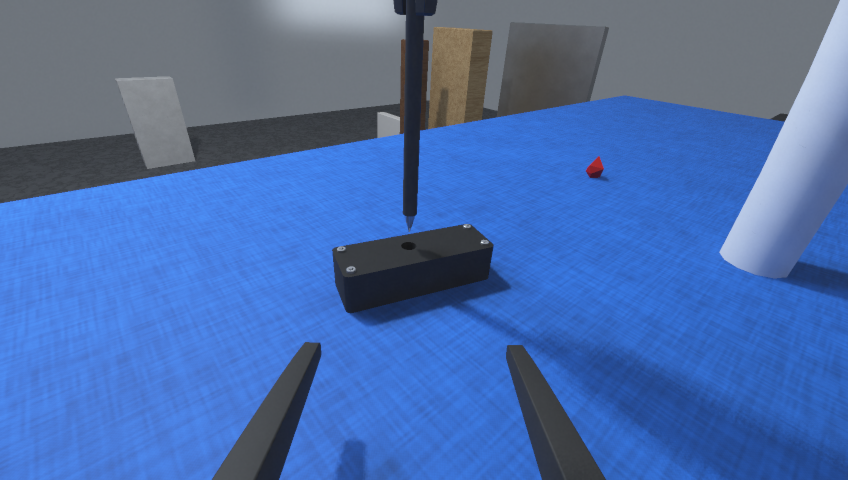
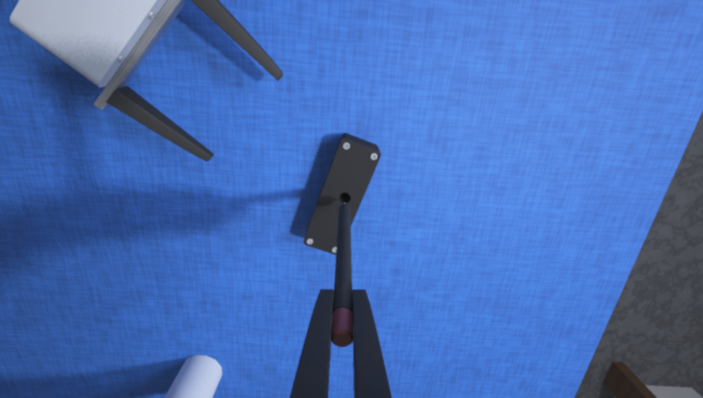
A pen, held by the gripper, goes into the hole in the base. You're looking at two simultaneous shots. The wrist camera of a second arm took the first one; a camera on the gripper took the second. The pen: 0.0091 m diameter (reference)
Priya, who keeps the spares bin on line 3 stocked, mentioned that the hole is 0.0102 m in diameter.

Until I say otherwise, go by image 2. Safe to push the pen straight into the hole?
Yes. It's lined up and straight, so guide it straight in.
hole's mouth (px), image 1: (408, 245)
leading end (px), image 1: (409, 231)
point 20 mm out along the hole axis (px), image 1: (409, 219)
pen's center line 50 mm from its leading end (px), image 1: (411, 156)
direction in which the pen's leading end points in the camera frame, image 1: [-0.04, 0.86, 0.51]
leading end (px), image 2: (344, 202)
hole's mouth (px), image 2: (344, 198)
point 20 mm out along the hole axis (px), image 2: (344, 206)
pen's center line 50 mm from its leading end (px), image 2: (344, 229)
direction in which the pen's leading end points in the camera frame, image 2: [-0.01, -0.36, 0.93]
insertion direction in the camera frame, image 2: [-0.01, -0.36, 0.93]
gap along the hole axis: 10.8 mm
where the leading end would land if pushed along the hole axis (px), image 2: (344, 198)
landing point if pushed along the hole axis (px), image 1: (408, 245)
